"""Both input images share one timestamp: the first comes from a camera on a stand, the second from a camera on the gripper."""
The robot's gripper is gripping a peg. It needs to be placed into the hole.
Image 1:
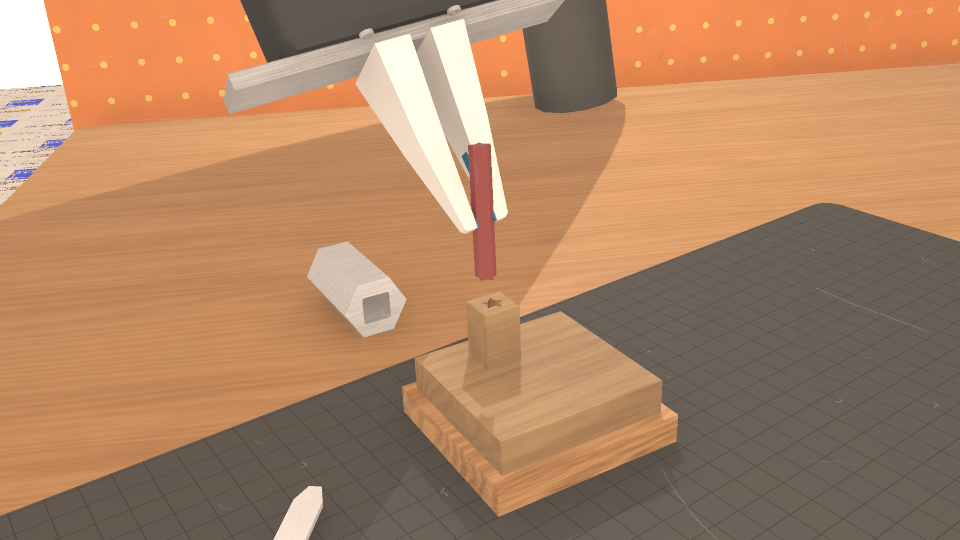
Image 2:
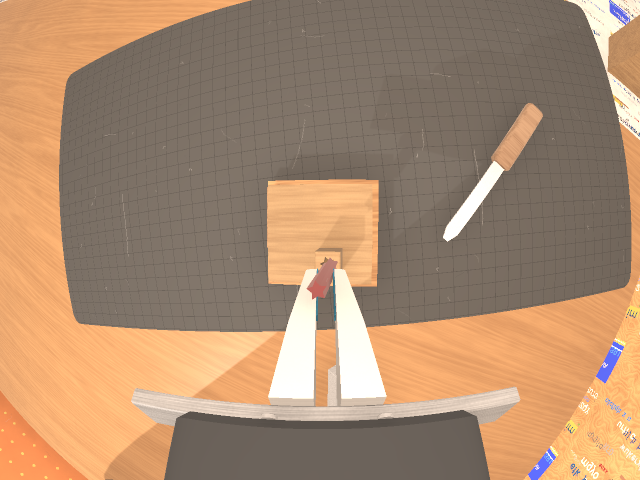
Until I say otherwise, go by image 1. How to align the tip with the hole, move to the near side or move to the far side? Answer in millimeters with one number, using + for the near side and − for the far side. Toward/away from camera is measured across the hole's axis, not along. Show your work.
Tip at (486, 277), hole at (492, 303)
Gap along the axis ≈ 12.0 mm
Pushed straight in, it lands at (487, 306)
Its miss has a component of 3.7 px to the near side
Scale that way ≈ 1.27 px/mm
Offset = 3.7 / 1.27 = 2.9 mm
Answer: -2.9

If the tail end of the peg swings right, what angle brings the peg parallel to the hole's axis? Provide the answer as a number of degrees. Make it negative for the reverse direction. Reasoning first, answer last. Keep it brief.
Tip at (486, 277)
30 mm back along its center line: (482, 196)
If it were straight, that would be at (483, 198)
The difference has a component of 0.9 px left
At about 2.9 px/mm, that's 0.9 / 2.9 = 0.3 mm
Its tail end leans asin(0.3 / 30) = 1° that way, so its tip points right
Answer: 1

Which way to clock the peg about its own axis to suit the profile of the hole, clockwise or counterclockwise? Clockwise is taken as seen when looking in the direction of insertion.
Counterclockwise

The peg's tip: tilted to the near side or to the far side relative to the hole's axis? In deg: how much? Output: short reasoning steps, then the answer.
If it were straight, the peg would be seen about 64° from end-on
It's seen about 68° from end-on
Its tail end leans 68 - 64 = 4° to the far side, so its tip points to the near side
Answer: 4° to the near side
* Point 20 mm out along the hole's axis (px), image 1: (490, 253)
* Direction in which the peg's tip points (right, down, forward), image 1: [0.05, 0.93, 0.36]
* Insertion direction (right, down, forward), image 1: [0.04, 0.91, 0.42]
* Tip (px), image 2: (331, 264)
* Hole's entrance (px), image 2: (327, 264)
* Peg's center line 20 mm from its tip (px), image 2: (326, 273)
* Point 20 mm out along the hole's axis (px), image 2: (323, 269)
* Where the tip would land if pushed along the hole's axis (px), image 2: (333, 261)
